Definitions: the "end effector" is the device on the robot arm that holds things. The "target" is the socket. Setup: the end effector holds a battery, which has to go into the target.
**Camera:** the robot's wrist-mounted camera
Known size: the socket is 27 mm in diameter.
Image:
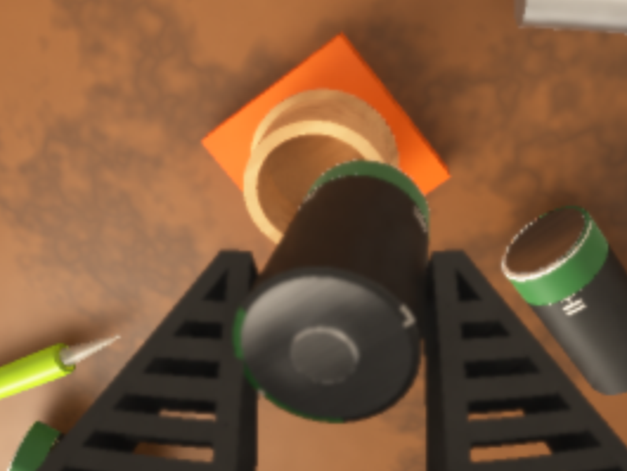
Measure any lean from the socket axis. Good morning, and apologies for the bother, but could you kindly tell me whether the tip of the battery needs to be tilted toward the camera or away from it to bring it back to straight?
Toward
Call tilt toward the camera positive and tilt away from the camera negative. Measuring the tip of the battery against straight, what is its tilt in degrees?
-2°
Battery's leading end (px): (365,219)
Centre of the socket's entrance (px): (316,191)
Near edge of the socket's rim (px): (325,134)
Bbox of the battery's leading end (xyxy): [303, 158, 429, 276]
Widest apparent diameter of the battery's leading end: 127 px
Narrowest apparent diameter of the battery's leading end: 116 px
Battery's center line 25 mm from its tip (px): (349,273)
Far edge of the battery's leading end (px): (355,274)
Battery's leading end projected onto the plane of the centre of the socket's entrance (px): (367,195)
